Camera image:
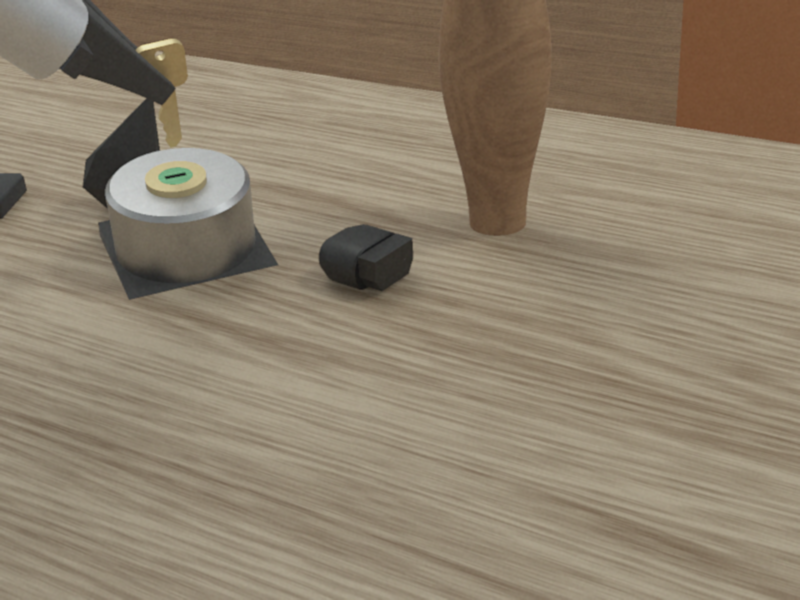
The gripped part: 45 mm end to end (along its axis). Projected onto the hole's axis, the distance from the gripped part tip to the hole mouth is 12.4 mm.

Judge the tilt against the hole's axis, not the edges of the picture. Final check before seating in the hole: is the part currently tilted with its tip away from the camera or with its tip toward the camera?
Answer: It is tilted with its tip 8° away from the camera.

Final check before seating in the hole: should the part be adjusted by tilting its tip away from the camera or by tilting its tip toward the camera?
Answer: It should be adjusted by tilting its tip 8° toward the camera.

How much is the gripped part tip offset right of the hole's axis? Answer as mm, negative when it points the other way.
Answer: 0.5

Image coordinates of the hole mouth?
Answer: (175, 175)

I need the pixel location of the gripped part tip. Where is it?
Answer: (172, 145)

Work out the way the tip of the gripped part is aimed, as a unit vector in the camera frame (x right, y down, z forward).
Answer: [-0.01, 0.72, 0.69]

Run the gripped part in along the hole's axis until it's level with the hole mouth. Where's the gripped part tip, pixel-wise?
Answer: (176, 173)

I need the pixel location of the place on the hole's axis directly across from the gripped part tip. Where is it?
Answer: (171, 148)

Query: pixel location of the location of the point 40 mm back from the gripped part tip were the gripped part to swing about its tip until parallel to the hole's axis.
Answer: (160, 49)
